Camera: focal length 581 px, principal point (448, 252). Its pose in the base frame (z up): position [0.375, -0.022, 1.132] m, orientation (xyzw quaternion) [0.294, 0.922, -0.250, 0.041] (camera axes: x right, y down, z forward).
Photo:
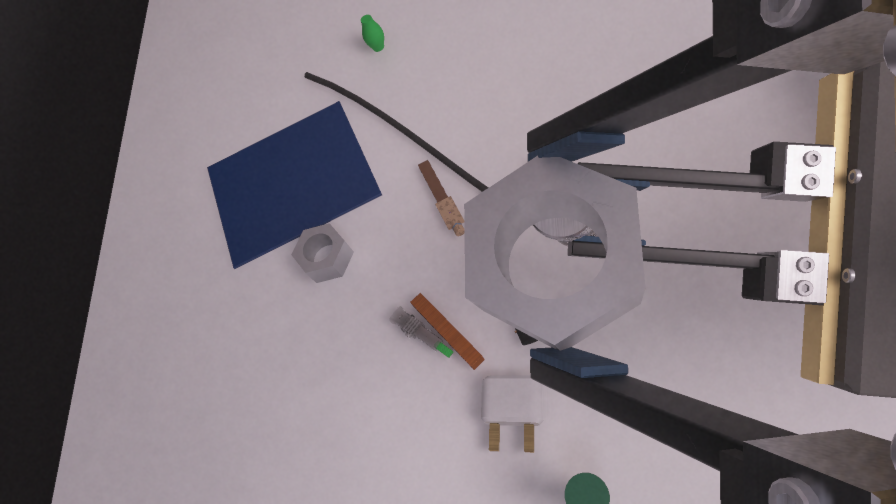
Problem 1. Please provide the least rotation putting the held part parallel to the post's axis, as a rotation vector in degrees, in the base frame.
[-11, 9, 0]
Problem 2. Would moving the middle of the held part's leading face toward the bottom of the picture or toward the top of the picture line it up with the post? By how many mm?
Up, 19.1 mm
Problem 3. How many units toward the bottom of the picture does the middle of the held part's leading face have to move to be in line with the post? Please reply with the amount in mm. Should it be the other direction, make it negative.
-19.1
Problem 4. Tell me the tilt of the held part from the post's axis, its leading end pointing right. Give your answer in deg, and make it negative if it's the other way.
0
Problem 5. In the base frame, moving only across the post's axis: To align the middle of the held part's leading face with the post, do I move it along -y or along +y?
-y
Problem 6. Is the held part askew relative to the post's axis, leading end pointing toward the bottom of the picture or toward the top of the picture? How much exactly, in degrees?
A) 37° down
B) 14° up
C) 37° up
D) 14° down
D
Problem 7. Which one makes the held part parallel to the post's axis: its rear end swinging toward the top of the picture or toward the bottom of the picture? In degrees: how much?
Down, 14°
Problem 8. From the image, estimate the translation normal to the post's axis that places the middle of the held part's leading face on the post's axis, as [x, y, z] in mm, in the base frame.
[-8.7, -15.1, 8.2]
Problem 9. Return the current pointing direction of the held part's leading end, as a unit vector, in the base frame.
[-0.14, -0.14, -0.98]
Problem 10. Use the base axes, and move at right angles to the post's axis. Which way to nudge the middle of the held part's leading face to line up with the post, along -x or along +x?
-x
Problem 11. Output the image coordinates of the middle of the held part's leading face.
(557, 264)
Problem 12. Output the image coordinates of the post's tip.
(560, 202)
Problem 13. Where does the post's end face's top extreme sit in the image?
(560, 168)
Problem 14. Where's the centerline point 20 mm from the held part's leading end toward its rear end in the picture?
(549, 244)
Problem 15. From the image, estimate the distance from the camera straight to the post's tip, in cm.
19.0 cm
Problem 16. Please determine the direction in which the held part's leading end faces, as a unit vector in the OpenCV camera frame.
[0.26, 0.25, 0.93]
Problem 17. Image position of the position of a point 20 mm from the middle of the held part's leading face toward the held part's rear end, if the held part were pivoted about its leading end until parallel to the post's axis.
(548, 266)
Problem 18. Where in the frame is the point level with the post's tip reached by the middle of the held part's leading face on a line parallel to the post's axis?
(569, 262)
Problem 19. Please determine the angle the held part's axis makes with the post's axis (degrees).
14°
